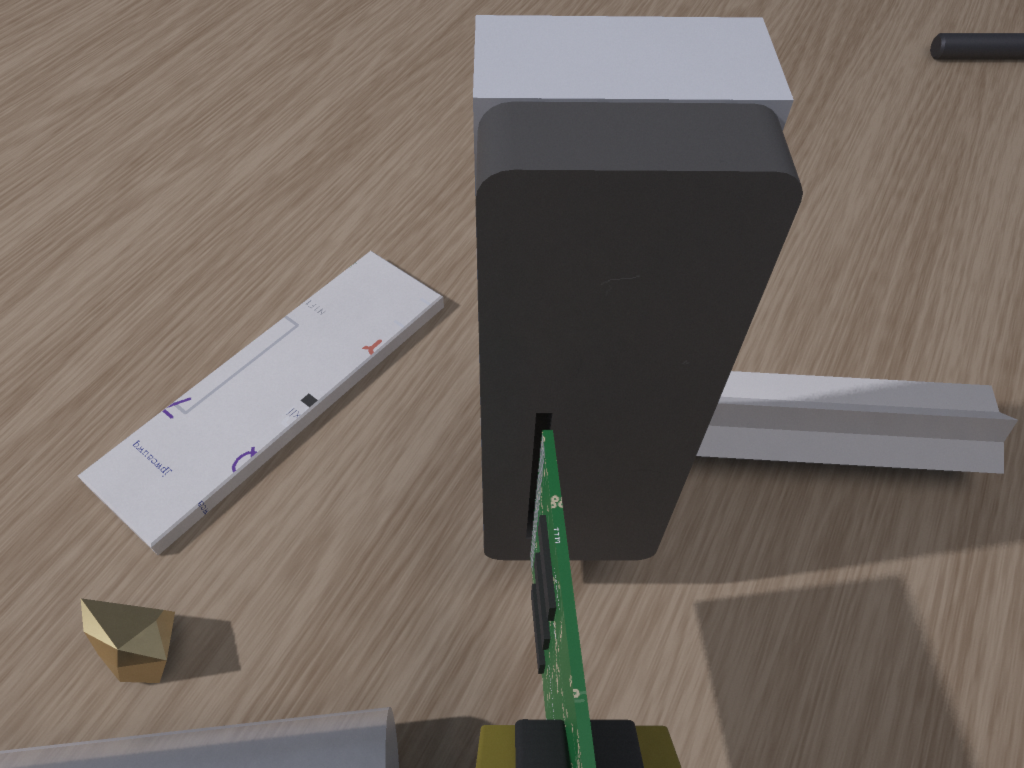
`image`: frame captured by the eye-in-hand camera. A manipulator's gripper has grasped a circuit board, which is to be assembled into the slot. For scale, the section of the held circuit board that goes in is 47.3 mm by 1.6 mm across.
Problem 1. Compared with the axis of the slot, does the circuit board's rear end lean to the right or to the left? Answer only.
Right
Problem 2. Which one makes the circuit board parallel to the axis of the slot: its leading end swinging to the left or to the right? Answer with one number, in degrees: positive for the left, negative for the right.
-3.9
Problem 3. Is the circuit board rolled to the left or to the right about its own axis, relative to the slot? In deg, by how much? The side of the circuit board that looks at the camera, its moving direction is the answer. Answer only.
0.0°
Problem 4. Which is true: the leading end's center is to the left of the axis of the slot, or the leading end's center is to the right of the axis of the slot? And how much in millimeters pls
0 mm
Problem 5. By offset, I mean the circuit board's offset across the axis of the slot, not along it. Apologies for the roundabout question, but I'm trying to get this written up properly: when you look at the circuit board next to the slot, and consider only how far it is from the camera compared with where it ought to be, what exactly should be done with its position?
Move it farther from the camera
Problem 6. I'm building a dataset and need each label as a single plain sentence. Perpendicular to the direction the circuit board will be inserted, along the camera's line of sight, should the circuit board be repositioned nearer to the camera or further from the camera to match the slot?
It should be repositioned further from the camera.
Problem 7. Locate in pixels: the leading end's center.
(539, 501)
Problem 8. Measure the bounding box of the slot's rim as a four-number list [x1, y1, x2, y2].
[526, 412, 552, 538]
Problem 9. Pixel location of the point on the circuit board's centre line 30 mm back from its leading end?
(559, 677)
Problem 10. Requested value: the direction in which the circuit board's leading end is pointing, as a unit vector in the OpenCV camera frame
[-0.07, -0.81, 0.58]
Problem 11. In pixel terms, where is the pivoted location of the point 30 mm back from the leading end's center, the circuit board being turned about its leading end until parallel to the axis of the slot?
(545, 677)
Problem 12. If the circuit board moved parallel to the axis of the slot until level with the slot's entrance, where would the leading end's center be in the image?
(538, 464)
